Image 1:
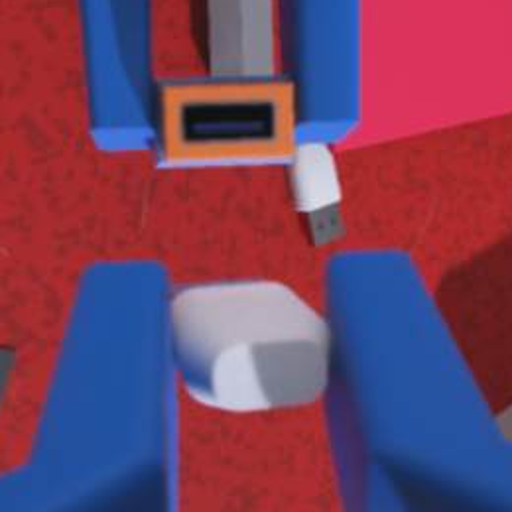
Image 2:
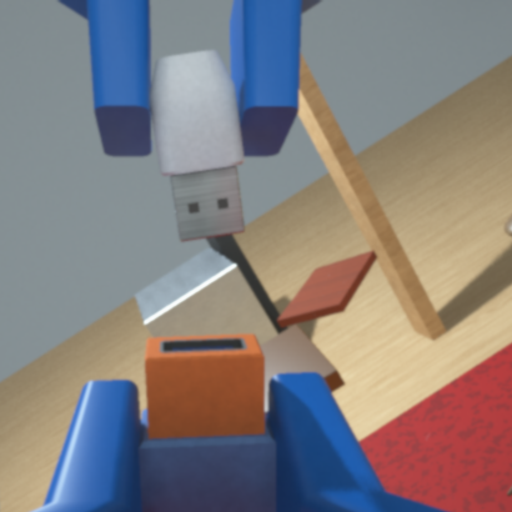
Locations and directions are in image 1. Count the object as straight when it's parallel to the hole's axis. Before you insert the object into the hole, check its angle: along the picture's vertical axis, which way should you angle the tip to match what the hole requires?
Down
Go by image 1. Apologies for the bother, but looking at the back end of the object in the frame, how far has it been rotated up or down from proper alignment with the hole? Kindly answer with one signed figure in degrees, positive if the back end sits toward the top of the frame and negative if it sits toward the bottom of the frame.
-2°
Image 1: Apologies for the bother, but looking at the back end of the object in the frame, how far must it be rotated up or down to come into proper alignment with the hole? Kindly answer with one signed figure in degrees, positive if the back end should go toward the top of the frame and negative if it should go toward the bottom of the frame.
+2°
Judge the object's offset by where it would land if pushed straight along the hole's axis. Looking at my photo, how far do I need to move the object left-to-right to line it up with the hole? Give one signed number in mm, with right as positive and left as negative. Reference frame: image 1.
+2.5 mm
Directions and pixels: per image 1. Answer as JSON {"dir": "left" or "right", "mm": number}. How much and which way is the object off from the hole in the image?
{"dir": "left", "mm": 2.5}
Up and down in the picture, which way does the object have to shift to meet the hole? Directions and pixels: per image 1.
Up
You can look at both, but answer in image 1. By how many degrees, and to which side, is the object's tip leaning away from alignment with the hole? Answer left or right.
7 degrees, left
